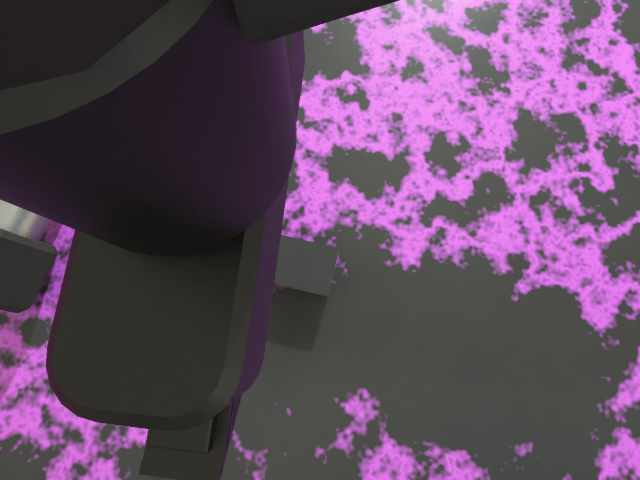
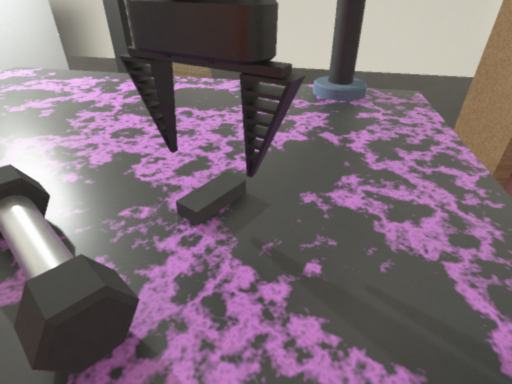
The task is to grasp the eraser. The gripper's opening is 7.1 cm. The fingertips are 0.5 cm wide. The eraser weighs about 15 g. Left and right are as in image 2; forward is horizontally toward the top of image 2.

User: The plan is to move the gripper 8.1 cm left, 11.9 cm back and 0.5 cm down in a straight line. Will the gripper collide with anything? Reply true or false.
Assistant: true
